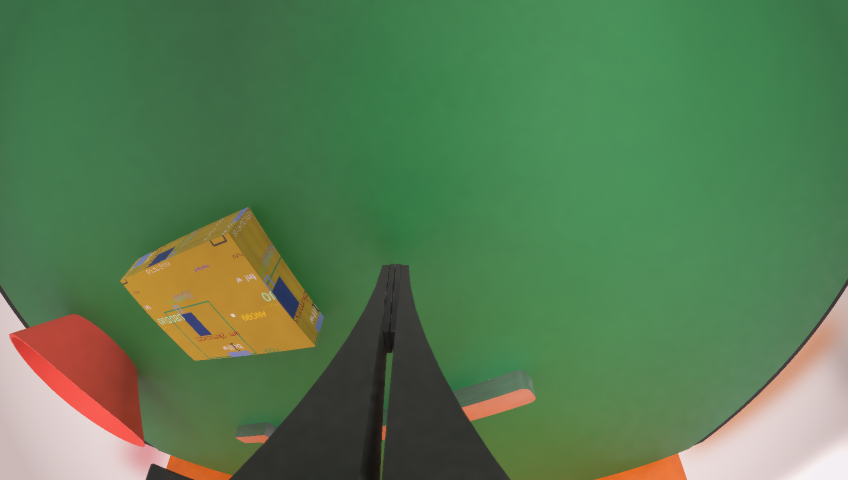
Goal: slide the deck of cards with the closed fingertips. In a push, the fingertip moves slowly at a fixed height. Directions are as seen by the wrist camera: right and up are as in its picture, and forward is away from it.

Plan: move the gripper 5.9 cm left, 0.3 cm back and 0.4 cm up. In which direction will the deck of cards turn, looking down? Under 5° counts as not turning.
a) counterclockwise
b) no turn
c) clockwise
a
